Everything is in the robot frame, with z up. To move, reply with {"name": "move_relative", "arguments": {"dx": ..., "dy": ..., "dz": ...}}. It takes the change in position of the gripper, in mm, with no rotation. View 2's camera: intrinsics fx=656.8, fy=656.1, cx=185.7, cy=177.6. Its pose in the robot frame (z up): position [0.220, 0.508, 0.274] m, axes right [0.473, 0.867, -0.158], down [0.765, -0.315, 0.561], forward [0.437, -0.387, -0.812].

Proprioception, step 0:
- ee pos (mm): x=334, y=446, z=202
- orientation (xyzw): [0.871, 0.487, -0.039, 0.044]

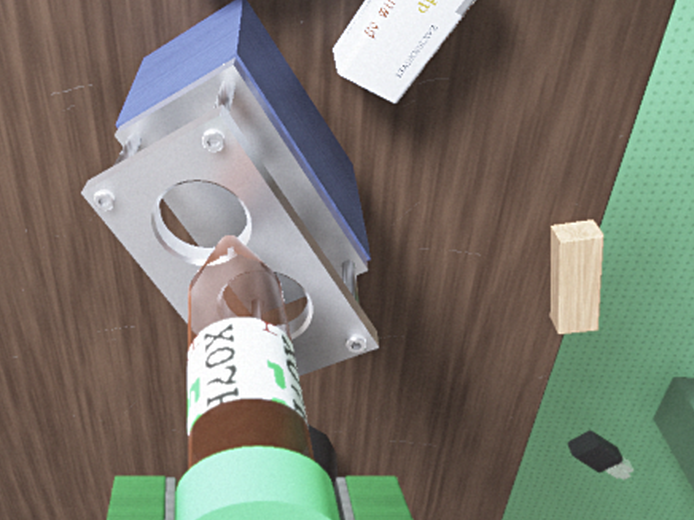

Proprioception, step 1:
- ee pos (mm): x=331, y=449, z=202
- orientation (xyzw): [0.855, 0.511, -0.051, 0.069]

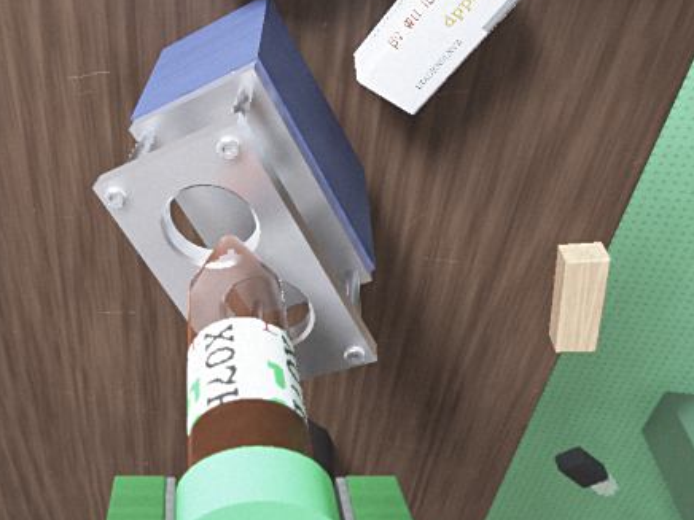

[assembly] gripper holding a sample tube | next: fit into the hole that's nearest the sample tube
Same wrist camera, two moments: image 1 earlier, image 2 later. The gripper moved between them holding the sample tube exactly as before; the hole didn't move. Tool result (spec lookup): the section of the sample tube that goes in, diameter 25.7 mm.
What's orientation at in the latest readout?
[0.855, 0.511, -0.051, 0.069]
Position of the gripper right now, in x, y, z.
x=331, y=449, z=202
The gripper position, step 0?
x=334, y=446, z=202
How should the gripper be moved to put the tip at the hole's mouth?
{"name": "move_relative", "arguments": {"dx": -5, "dy": -5, "dz": -4}}
